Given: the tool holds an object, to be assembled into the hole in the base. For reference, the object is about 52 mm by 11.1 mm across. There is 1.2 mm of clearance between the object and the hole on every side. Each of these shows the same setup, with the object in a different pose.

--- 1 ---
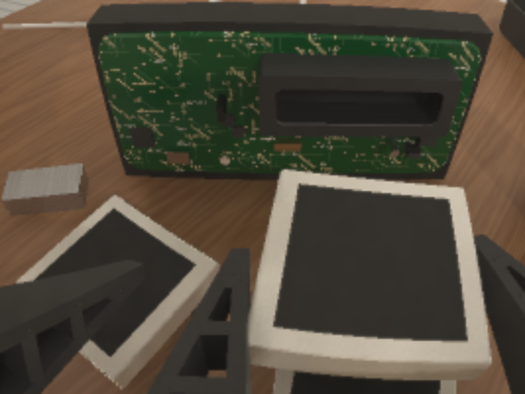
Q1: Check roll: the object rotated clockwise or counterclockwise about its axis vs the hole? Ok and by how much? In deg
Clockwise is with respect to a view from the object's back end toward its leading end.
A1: 0 degrees
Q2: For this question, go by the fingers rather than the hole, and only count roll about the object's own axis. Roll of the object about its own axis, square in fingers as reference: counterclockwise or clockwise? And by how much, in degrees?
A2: 0 degrees
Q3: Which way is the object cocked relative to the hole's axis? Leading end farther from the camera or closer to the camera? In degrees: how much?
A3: 5 degrees farther
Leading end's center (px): (372, 192)
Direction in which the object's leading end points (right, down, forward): [0.12, -0.58, 0.81]
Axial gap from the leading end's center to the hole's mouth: 29.5 mm

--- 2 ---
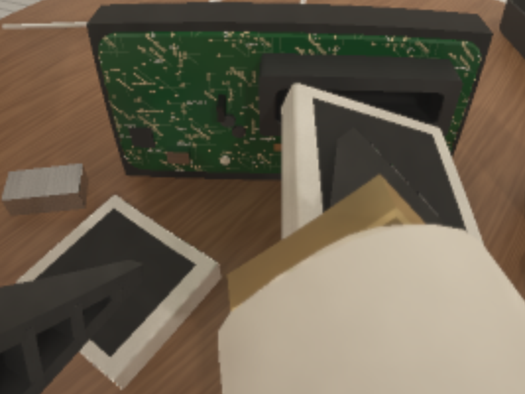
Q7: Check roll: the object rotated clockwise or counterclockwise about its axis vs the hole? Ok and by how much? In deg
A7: 19 degrees clockwise
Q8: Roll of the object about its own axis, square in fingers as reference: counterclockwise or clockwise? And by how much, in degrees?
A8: 31 degrees counterclockwise
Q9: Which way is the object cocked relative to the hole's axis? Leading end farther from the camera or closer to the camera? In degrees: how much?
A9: 0 degrees
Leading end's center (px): (365, 119)
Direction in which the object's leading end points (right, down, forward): [-0.04, -0.62, 0.79]
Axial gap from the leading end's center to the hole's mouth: 5.8 mm

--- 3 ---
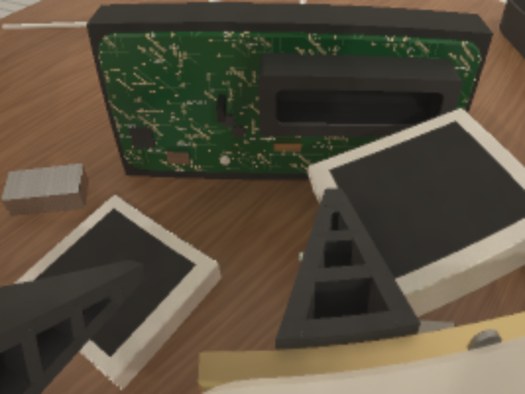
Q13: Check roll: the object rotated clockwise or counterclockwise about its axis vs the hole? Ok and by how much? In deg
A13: 16 degrees counterclockwise
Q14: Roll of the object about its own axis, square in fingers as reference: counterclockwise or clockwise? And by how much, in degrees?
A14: 17 degrees counterclockwise
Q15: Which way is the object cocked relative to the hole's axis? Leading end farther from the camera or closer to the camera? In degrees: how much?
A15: 6 degrees farther
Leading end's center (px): (390, 150)
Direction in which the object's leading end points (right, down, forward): [-0.24, -0.47, 0.85]
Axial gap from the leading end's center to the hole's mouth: 14.9 mm

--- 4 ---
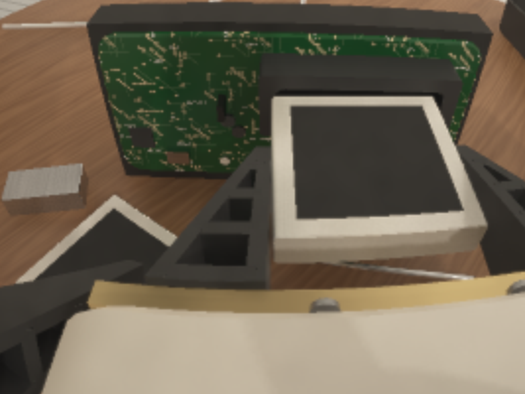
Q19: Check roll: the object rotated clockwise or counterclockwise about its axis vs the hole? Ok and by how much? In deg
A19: 1 degree counterclockwise
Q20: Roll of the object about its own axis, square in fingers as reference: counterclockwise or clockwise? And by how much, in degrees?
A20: 0 degrees
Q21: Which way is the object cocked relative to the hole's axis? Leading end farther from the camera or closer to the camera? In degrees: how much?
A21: 0 degrees
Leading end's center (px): (353, 109)
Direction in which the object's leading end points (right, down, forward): [-0.06, -0.62, 0.78]
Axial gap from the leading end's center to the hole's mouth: 0.6 mm

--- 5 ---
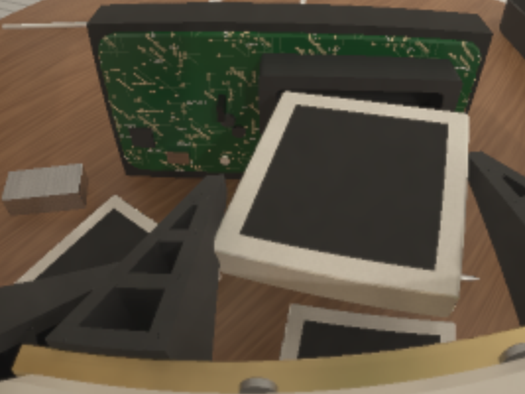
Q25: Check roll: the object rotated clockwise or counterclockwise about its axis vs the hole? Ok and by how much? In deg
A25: 7 degrees counterclockwise
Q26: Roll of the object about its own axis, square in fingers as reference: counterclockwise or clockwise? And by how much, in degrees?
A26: 1 degree counterclockwise
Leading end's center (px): (373, 116)
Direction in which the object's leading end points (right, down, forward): [0.28, -0.66, 0.70]
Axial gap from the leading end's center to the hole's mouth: 16.5 mm

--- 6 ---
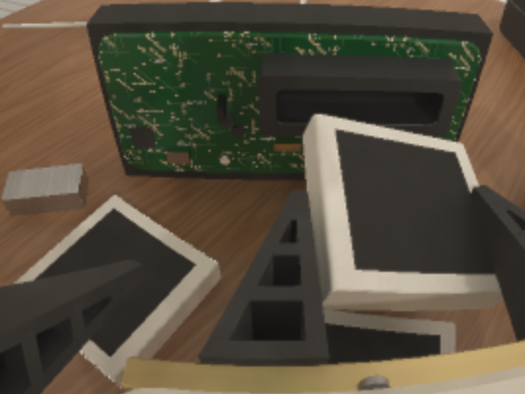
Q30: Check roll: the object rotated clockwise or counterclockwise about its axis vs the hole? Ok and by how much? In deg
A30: 16 degrees clockwise
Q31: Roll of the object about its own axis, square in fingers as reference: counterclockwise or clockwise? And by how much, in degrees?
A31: 16 degrees clockwise
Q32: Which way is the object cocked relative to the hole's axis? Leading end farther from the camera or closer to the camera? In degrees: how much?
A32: 5 degrees closer
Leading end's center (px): (387, 141)
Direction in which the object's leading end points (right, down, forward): [-0.06, -0.68, 0.73]
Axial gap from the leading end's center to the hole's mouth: 12.8 mm

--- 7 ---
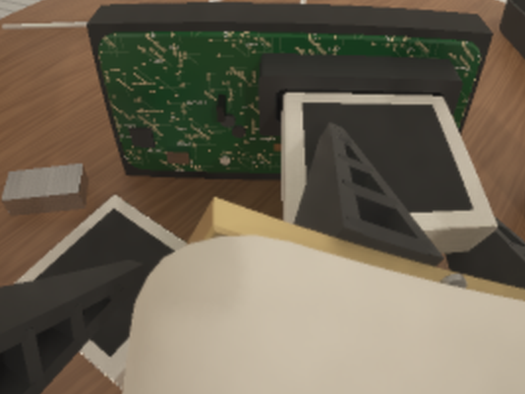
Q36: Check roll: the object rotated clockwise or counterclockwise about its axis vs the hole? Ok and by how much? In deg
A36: 0 degrees
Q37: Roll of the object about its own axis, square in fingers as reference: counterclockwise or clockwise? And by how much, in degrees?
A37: 28 degrees counterclockwise
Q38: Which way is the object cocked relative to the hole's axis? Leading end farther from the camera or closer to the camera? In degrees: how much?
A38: 0 degrees
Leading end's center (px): (364, 107)
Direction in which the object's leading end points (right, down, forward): [-0.03, -0.62, 0.79]
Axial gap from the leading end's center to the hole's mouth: 0.2 mm

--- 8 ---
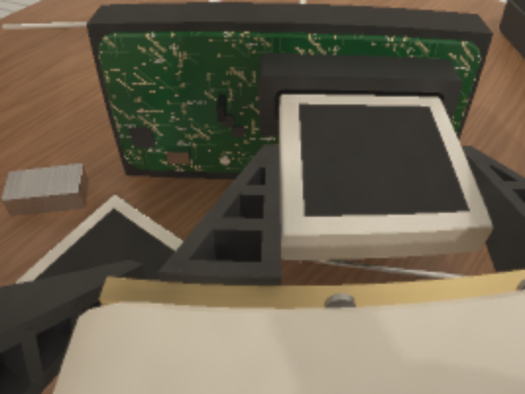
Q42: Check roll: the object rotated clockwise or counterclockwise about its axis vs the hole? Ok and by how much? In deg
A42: 0 degrees
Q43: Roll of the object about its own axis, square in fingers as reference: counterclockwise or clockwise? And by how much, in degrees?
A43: 0 degrees
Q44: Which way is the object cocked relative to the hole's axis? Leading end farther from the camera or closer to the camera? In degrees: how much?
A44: 0 degrees
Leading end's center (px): (361, 109)
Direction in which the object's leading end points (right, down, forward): [-0.04, -0.62, 0.79]
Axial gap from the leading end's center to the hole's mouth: 0.1 mm
